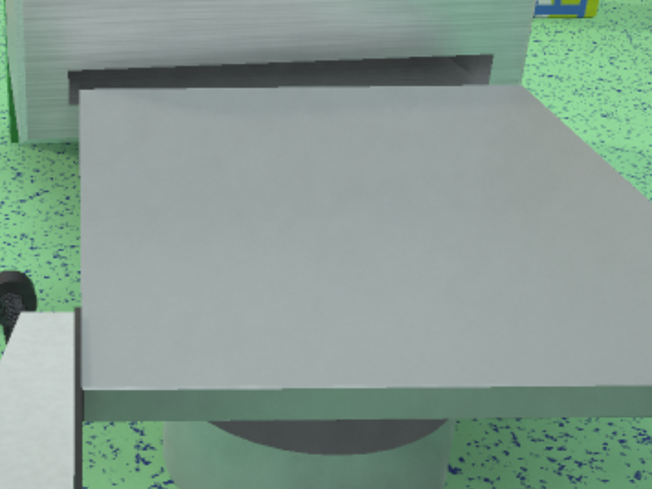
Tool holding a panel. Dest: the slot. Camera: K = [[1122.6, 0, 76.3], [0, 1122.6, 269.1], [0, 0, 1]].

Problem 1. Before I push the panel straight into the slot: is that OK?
Not yet. Tilt the panel's back end 5° right, pivoting on its leading end. Then push it straight in.
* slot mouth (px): [282, 79]
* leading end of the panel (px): [299, 98]
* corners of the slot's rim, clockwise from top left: [68, 70], [493, 53], [488, 87], [68, 105]
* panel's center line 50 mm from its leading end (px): [378, 247]
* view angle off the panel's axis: 22°
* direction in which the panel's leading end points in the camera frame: [0.00, -0.46, 0.89]
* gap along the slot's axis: 10 mm
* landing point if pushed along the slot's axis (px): [282, 78]
